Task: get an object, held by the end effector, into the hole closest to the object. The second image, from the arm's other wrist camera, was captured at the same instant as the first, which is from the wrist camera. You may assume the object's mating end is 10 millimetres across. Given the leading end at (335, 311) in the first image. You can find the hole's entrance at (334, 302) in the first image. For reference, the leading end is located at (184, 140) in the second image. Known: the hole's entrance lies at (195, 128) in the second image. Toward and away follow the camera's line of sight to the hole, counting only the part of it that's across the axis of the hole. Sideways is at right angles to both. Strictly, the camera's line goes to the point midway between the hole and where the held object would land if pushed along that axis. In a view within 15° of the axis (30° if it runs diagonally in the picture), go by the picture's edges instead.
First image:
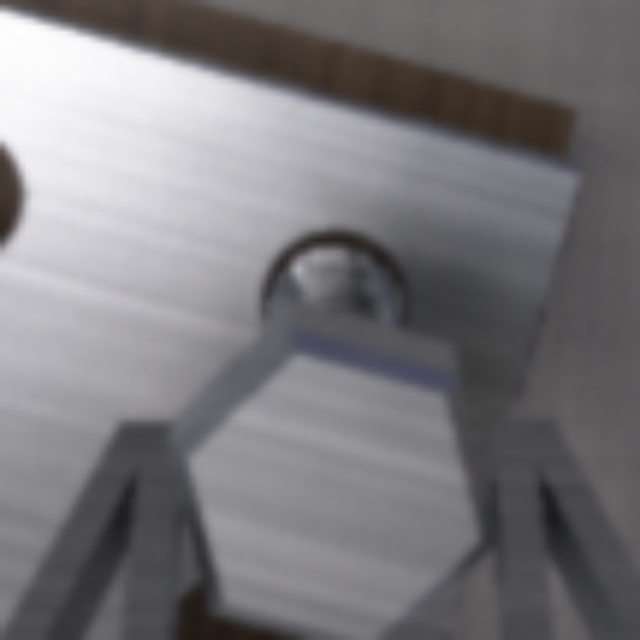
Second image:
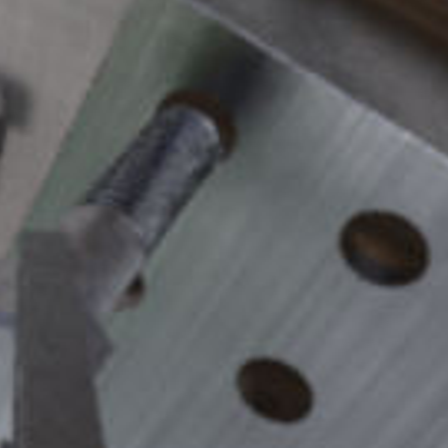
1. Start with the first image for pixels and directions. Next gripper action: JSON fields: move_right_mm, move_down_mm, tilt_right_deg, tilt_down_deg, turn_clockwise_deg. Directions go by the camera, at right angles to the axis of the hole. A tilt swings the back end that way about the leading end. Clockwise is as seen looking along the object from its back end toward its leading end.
{"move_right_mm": 0.0, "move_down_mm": 0.0, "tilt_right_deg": 0, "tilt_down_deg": 0, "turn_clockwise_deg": 0}
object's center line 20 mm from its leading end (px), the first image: (335, 374)
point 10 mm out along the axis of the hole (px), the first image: (335, 329)
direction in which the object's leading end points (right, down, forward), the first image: [0.00, -0.10, 0.99]
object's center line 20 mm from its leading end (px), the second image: (117, 224)
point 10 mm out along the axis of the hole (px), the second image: (163, 166)
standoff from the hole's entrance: 3.4 mm
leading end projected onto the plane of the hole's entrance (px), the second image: (195, 127)
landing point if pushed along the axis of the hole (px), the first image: (335, 302)
